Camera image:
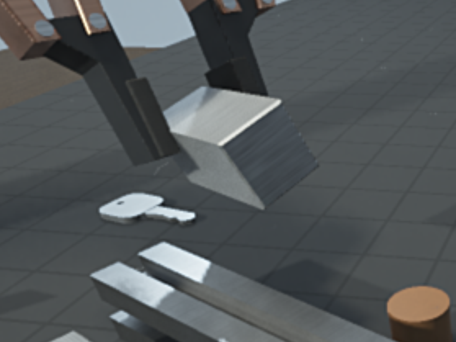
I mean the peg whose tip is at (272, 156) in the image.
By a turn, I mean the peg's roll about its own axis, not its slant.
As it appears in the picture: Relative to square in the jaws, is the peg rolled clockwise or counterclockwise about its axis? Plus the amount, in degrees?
counterclockwise, 18 degrees

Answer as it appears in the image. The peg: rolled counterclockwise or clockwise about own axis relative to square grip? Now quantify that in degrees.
counterclockwise, 18 degrees

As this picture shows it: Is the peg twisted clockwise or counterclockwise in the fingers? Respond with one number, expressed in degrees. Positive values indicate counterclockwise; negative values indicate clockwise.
18
